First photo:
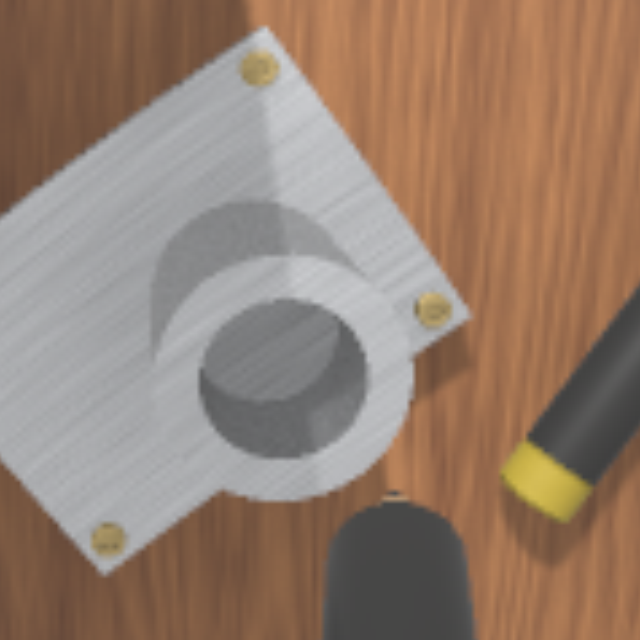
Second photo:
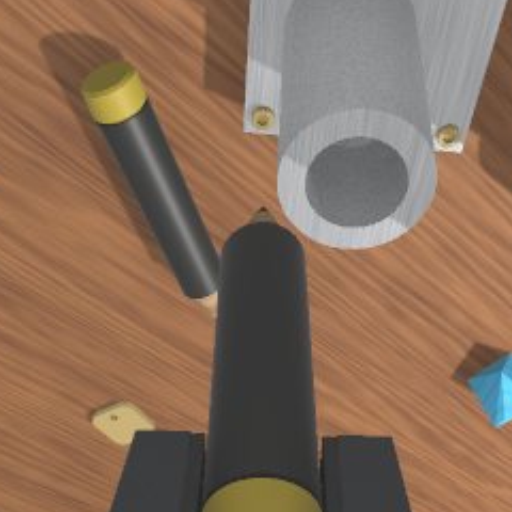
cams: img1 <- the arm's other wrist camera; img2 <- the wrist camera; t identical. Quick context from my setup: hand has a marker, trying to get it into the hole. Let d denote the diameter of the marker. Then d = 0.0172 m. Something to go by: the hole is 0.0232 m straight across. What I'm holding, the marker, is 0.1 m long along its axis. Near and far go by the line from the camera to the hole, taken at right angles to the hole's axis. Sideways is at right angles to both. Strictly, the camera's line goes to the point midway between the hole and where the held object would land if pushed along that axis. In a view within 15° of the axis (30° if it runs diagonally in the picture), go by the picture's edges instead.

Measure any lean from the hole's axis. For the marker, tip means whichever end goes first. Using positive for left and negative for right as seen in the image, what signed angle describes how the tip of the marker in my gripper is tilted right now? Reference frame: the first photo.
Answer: -10°

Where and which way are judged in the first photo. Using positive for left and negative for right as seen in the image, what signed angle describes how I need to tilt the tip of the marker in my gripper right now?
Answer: 10°

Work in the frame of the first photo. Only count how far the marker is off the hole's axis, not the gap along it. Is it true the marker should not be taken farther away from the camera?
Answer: Yes

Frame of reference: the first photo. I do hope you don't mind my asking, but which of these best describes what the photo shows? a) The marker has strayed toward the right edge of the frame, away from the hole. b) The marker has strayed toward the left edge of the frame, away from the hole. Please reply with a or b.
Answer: a

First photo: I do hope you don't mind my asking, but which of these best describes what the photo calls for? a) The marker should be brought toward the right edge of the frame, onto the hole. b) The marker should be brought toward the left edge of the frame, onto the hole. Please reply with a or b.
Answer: b

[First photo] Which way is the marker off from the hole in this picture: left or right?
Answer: right
